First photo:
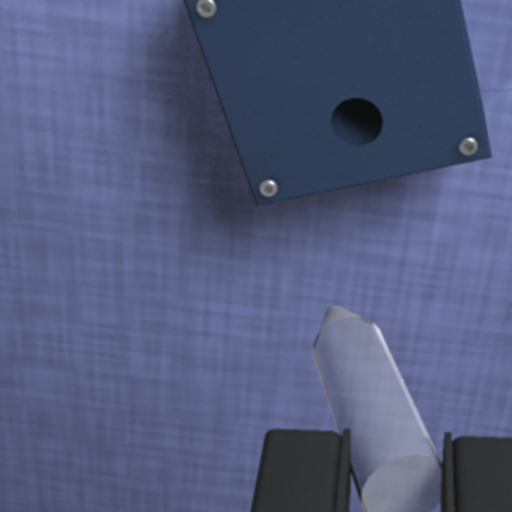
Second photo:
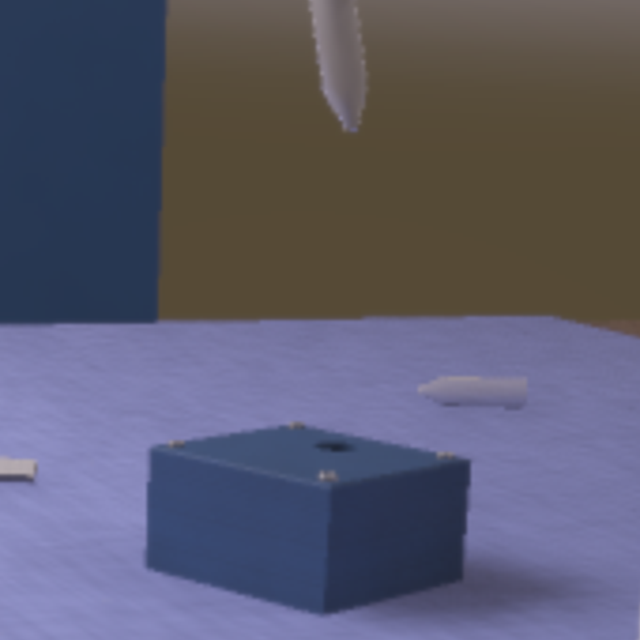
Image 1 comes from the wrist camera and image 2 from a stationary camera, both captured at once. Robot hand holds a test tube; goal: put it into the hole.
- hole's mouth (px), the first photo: x=356, y=122
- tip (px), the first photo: x=334, y=313
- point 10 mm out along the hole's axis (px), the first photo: x=354, y=137
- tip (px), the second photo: x=351, y=129
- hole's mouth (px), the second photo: x=338, y=446
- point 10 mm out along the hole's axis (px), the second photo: x=340, y=412
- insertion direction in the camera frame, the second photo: [-0.05, 0.94, 0.34]
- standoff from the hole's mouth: 87.8 mm
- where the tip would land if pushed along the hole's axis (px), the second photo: x=333, y=446
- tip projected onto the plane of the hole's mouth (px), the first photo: x=359, y=118
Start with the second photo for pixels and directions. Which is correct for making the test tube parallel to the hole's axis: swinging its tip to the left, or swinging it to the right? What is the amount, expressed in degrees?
left, 12 degrees
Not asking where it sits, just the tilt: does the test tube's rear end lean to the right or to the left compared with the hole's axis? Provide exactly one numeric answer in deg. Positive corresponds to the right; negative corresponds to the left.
-12
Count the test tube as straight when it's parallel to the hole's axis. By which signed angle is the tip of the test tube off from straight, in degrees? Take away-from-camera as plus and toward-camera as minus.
-12°
